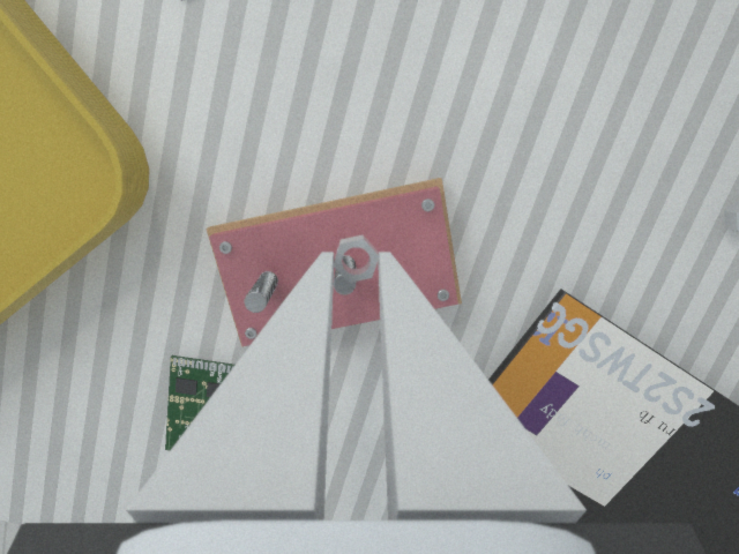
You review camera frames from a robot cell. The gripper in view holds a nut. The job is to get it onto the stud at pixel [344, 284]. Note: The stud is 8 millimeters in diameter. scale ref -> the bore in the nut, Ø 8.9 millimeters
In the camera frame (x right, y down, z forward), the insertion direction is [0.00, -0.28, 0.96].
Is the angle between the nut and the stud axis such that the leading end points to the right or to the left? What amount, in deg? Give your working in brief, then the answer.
Leading end at (355, 255)
10 mm back along its center line: (356, 263)
If it were straight, that would be at (355, 263)
The difference has a component of 0.4 px to the right
At about 3.28 px/mm, that's 0.4 / 3.28 = 0.1 mm
Its rear end leans asin(0.1 / 10) = 1° that way, so its leading end points to the left
=> left, 1°
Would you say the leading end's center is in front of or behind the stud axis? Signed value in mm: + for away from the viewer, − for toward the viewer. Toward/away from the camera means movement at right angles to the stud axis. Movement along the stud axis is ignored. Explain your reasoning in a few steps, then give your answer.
Leading end at (355, 255), stud at (344, 284)
Gap along the axis ≈ 6.6 mm
Pushed straight on, it lands at (355, 251)
Its miss has a component of 33.8 px toward the viewer
Scale that way ≈ 2.81 px/mm
Offset = 33.8 / 2.81 = 12.0 mm
=> -12.0
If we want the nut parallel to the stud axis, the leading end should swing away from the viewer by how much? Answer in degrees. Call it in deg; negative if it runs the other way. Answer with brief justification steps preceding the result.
Leading end at (355, 255)
10 mm back along its center line: (356, 263)
If it were straight, that would be at (355, 263)
The difference has a component of 0.0 px toward the viewer
At about 3.17 px/mm, that's 0.0 / 3.17 = 0.0 mm
Its rear end leans asin(0.0 / 10) = 0° that way
=> 0
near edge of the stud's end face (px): (345, 274)
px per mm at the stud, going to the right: 2.9
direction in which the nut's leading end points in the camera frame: [-0.01, -0.27, 0.96]
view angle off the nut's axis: 14°
